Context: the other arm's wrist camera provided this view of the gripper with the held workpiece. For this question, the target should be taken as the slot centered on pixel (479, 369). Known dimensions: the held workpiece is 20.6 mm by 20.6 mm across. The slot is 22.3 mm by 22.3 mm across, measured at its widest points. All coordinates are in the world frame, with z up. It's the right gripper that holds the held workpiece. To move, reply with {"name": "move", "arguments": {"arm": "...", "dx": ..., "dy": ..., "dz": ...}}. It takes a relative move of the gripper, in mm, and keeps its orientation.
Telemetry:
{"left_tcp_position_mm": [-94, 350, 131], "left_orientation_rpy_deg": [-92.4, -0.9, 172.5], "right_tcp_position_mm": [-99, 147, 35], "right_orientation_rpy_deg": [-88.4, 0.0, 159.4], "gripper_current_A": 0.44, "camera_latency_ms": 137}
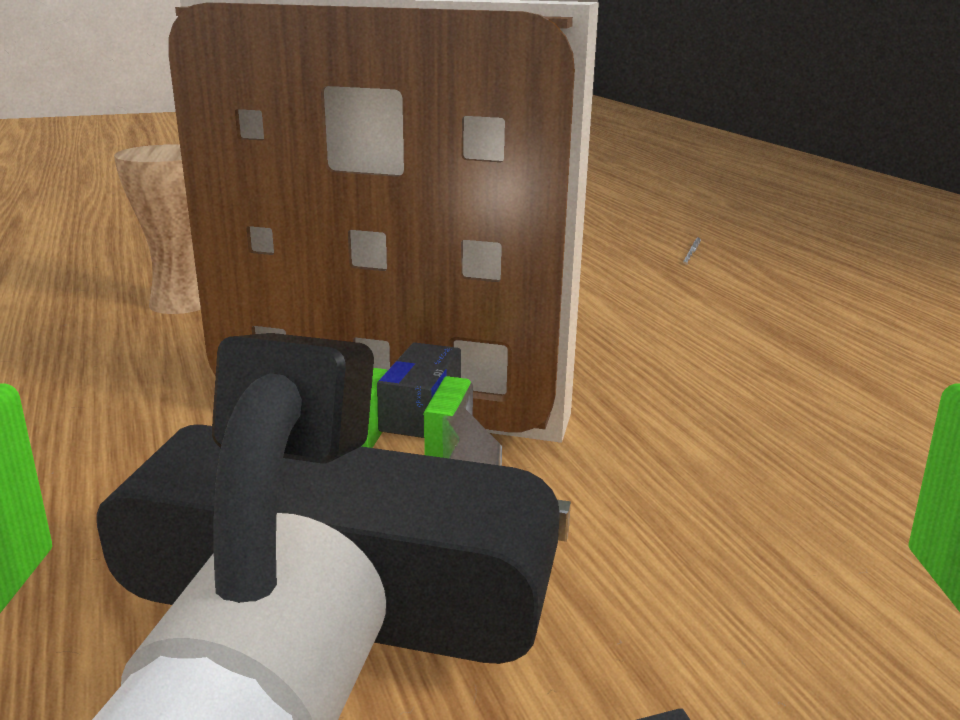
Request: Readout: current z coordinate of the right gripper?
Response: 35
